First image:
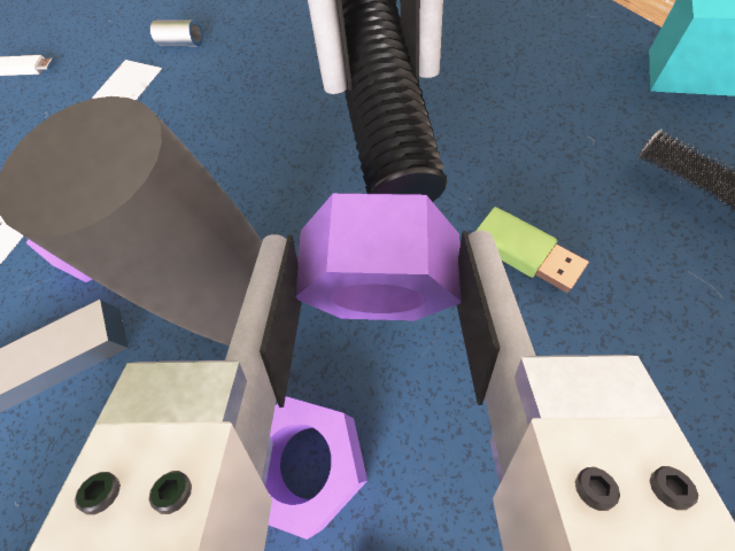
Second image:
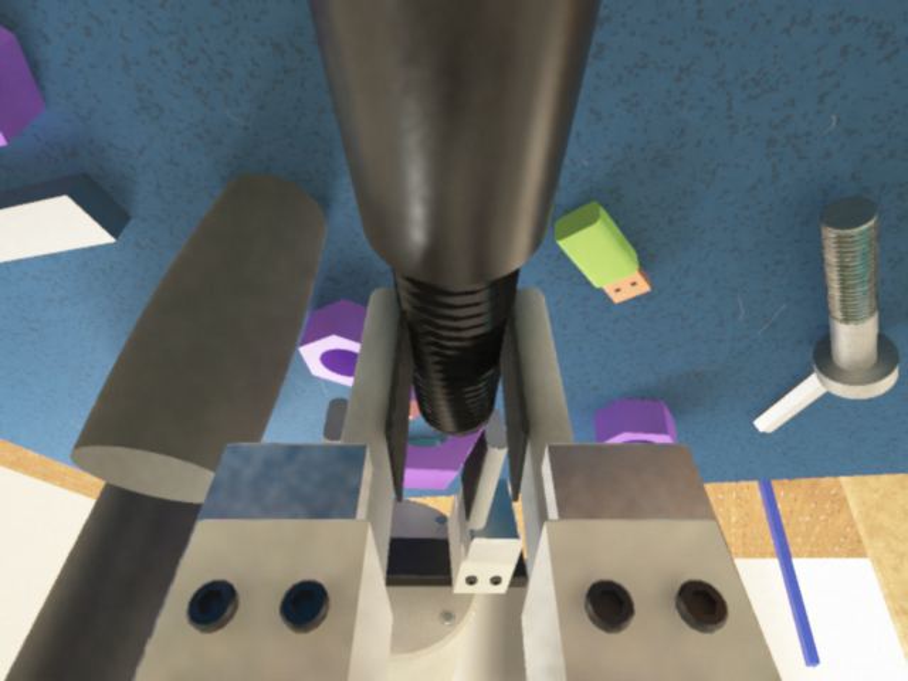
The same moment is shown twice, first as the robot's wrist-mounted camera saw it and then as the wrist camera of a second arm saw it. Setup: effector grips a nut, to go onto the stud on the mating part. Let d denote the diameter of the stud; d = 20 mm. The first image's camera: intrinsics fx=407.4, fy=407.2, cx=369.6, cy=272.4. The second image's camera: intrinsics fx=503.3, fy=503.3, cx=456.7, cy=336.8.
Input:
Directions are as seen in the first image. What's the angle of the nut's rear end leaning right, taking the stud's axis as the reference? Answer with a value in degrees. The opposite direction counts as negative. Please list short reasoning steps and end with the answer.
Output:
Leading end at (379, 231)
10 mm back along its center line: (378, 270)
If it were straight, that would be at (388, 270)
The difference has a component of 9.5 px left
At about 4.44 px/mm, that's 9.5 / 4.44 = 2.1 mm
Its rear end leans asin(2.1 / 10) = 12° that way, so its leading end points right
Final answer: -12
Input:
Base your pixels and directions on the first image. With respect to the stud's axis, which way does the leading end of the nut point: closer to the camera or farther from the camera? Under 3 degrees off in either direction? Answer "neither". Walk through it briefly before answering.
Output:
Leading end at (379, 231)
10 mm back along its center line: (378, 270)
If it were straight, that would be at (388, 270)
The difference has a component of 1.1 px closer to the camera
At about 1.46 px/mm, that's 1.1 / 1.46 = 0.8 mm
Its rear end leans asin(0.8 / 10) = 5° that way, so its leading end points farther from the camera
Final answer: Farther
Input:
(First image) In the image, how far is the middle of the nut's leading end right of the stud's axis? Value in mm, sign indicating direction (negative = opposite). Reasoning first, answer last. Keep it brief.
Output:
Leading end at (379, 231), stud at (408, 194)
Gap along the axis ≈ 7.9 mm
Pushed straight on, it lands at (373, 201)
Its miss has a component of 36.0 px left
Scale that way ≈ 4.18 px/mm
Offset = 36.0 / 4.18 = 8.6 mm
Final answer: -8.6
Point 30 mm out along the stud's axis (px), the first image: (438, 314)
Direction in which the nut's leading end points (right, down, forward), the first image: [0.04, -0.93, 0.37]
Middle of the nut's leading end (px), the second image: (423, 410)
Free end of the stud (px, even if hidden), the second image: (456, 399)
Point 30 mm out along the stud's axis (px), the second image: (456, 436)
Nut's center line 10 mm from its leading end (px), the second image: (417, 423)
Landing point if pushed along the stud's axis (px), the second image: (421, 398)
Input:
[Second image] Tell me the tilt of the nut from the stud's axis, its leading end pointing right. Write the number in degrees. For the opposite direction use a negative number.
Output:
13
